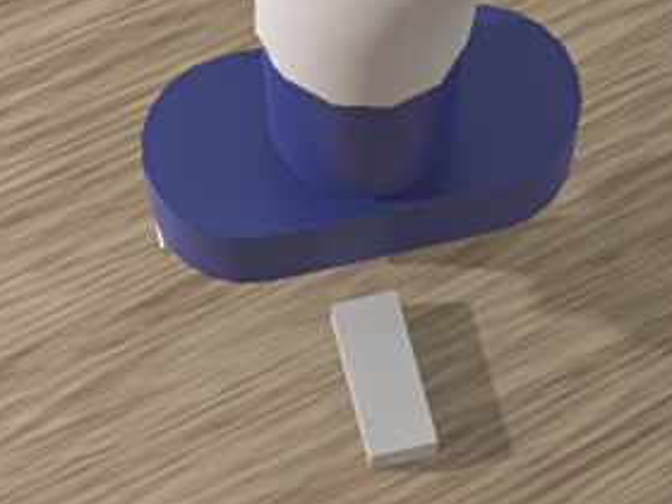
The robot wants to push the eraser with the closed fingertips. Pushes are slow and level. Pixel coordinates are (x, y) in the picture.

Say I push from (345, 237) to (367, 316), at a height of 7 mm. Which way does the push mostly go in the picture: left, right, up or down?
down

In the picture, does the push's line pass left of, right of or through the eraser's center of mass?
Through it

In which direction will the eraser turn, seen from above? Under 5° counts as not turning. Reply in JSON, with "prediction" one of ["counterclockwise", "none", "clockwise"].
{"prediction": "none"}
